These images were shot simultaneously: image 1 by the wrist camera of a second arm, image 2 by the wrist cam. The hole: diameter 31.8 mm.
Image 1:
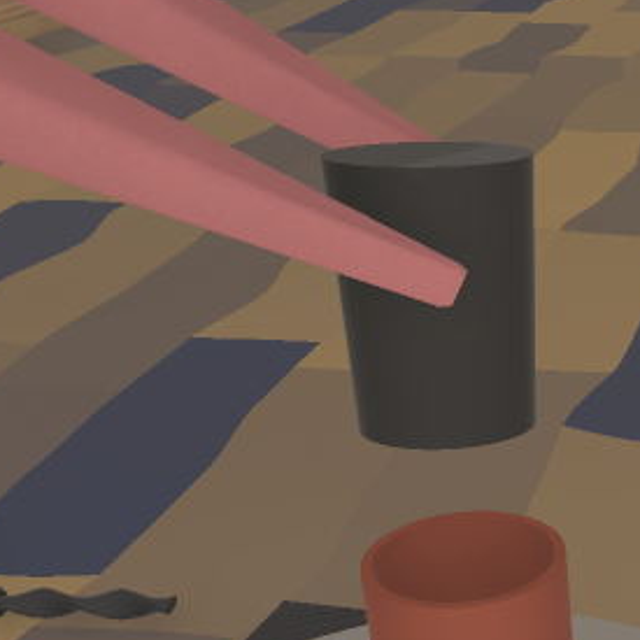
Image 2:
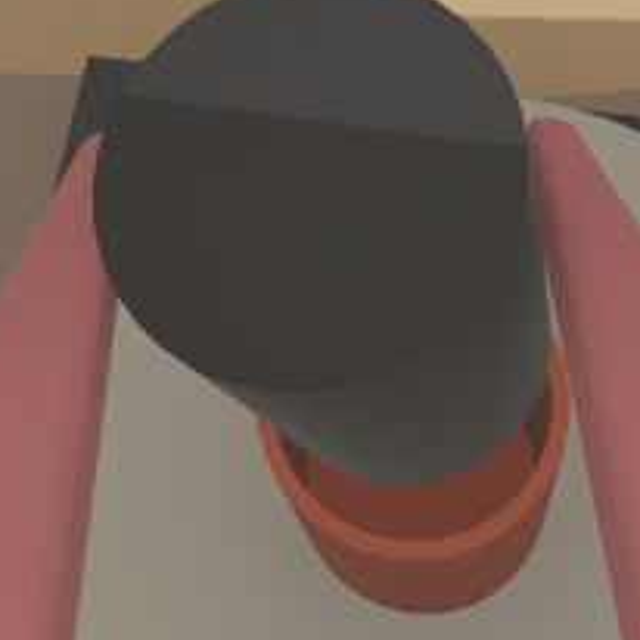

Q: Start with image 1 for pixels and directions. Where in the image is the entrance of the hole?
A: (464, 556)

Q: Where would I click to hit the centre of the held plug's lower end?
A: (448, 423)

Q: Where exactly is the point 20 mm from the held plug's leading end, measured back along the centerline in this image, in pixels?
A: (439, 307)

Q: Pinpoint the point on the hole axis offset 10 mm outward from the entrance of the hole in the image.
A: (458, 506)

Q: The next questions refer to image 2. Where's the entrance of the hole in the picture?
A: (410, 393)

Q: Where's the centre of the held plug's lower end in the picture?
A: (402, 332)

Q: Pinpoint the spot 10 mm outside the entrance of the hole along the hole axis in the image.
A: (407, 371)

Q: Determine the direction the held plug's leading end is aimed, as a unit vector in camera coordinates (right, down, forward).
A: [0.24, 0.47, 0.85]

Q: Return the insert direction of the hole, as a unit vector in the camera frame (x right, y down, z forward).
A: [0.11, 0.48, 0.87]

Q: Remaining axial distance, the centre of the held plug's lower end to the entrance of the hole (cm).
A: 2.6 cm

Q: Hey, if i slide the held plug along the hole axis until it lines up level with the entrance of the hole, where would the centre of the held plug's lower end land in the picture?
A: (410, 395)

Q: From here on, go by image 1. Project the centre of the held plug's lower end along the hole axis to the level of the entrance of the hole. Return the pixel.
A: (463, 556)
